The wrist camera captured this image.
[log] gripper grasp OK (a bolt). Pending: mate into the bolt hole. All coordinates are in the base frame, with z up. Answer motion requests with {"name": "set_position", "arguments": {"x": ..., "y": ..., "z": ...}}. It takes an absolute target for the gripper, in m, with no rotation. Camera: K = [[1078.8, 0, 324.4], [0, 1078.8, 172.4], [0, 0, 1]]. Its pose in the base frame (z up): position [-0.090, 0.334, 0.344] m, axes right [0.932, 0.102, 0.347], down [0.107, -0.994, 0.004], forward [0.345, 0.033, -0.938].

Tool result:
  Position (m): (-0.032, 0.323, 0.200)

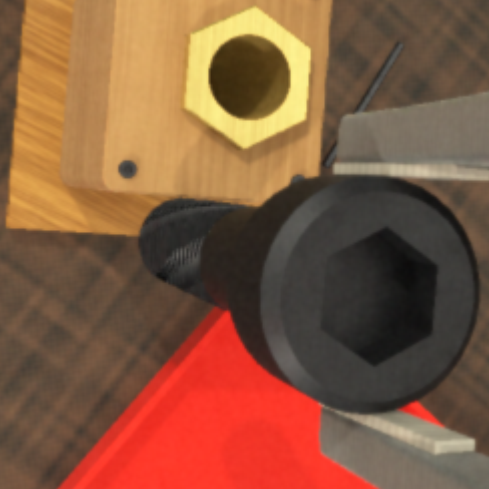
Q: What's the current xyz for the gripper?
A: (-0.032, 0.323, 0.200)
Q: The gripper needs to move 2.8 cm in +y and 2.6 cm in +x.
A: {"name": "set_position", "arguments": {"x": -0.006, "y": 0.351, "z": 0.200}}
